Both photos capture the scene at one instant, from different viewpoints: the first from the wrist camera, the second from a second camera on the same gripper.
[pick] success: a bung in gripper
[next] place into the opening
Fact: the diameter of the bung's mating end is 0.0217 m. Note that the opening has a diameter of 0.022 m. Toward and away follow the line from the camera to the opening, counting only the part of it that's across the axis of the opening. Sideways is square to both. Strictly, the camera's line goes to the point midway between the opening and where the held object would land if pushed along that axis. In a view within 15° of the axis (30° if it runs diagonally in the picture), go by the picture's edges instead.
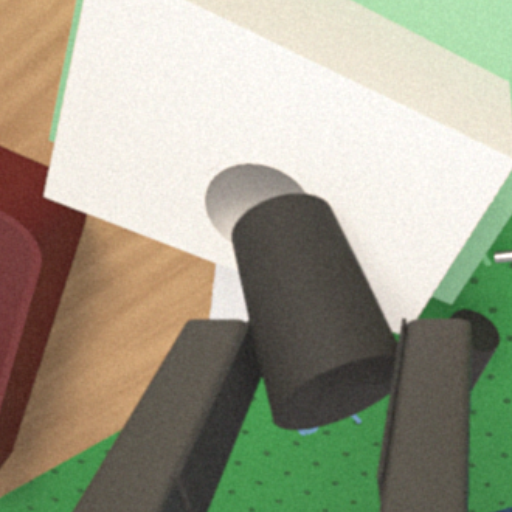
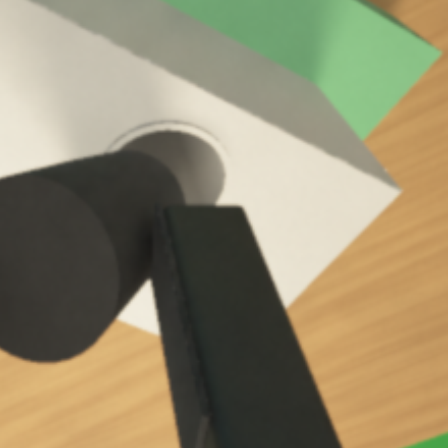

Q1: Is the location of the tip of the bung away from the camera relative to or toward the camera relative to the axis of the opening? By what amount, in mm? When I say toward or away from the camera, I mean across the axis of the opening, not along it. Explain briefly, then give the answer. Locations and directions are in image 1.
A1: Image 1: leading end at [284, 227], opening at [259, 210]
Image 2: leading end at [129, 207], opening at [163, 182]
Let g be the gap along the axis, d the offset away from image 1's camera, and s the offset to the right in image 1
s ≈ 5.6 mm
In image 1 it looks 0.7 mm out along the axis: 0.6 g + 0.8 d - 0.03 s = 0.7
In image 2 it looks 2.6 mm out along the axis: 0.59 g - 0.54 d - 0.6 s = 2.6
Solving: g = 6.6 mm, d = -3.8 mm
Answer: Toward, 3.8 mm
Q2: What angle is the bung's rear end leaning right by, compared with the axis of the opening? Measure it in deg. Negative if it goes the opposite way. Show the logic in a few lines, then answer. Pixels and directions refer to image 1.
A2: Leading end at [284, 227]
30 mm back along its center line: [331, 361]
If it were straight, that would be at [231, 335]
The difference has a component of 104.9 px right
At about 6.25 px/mm, that's 104.9 / 6.25 = 16.8 mm
Its rear end leans asin(16.8 / 30) = 34° that way, so its leading end points left
Answer: +34
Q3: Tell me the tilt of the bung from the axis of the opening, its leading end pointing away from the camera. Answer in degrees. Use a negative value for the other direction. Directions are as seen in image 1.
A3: -6
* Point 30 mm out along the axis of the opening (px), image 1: [204, 308]
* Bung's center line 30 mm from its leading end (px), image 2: [51, 255]
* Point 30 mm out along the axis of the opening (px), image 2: [195, 307]
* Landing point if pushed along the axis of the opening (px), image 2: [125, 184]
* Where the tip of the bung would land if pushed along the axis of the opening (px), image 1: [292, 209]
